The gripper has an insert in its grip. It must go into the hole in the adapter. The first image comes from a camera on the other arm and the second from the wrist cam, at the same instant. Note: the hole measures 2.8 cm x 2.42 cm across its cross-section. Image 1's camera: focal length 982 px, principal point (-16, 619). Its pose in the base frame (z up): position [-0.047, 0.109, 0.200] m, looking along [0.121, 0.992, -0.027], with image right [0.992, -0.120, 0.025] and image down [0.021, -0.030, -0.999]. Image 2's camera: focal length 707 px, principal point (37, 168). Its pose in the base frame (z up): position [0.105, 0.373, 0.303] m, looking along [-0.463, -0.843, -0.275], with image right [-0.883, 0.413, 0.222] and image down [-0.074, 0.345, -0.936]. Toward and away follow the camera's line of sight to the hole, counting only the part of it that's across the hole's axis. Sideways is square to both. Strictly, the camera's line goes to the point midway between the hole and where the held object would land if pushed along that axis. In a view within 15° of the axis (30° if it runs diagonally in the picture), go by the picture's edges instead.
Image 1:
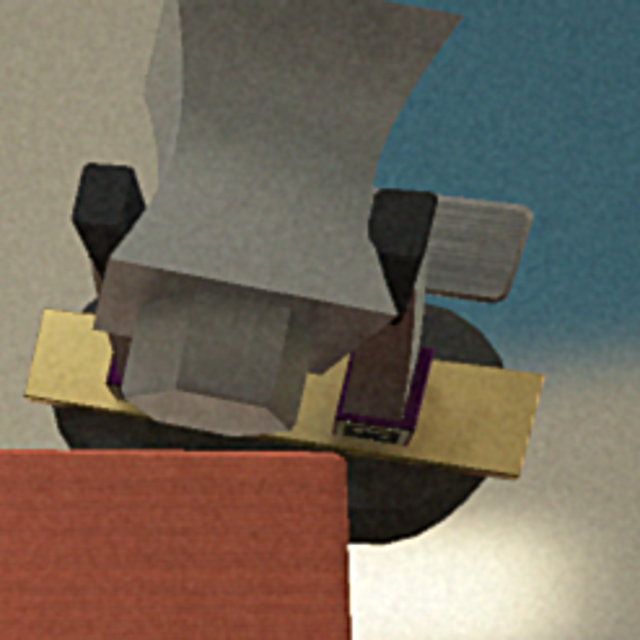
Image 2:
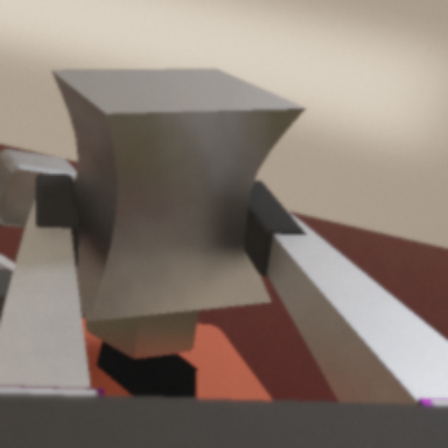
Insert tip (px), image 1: (206, 414)
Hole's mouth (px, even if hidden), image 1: (173, 482)
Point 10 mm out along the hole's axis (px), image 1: (172, 421)
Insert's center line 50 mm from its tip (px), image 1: (275, 99)
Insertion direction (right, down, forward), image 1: [-0.01, 0.99, -0.12]
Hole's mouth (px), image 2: (148, 366)
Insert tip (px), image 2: (141, 326)
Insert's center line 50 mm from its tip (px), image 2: (166, 117)
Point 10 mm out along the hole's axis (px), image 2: (163, 334)
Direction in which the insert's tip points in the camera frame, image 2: [-0.05, 0.94, 0.34]
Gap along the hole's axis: 10 mm
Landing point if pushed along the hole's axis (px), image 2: (126, 361)
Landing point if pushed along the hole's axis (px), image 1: (208, 480)
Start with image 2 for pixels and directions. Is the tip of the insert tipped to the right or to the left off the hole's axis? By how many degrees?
Right, 14°
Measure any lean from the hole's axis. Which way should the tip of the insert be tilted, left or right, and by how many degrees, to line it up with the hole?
Left, 14 degrees
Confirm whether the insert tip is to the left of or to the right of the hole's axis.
Left
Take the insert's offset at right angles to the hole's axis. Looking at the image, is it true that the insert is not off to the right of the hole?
Yes
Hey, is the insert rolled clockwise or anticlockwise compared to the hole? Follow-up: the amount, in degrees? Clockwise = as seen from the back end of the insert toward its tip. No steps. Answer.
Clockwise, 2°
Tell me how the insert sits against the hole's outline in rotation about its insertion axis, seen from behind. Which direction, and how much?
Clockwise, 2 degrees
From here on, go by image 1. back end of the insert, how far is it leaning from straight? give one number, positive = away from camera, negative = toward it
-5°
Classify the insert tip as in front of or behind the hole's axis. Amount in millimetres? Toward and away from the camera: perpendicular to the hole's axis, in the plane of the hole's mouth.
In front, 1 mm
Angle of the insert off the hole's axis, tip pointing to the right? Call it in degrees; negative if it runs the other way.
-13
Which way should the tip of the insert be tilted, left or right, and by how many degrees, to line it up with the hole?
Right, 13 degrees
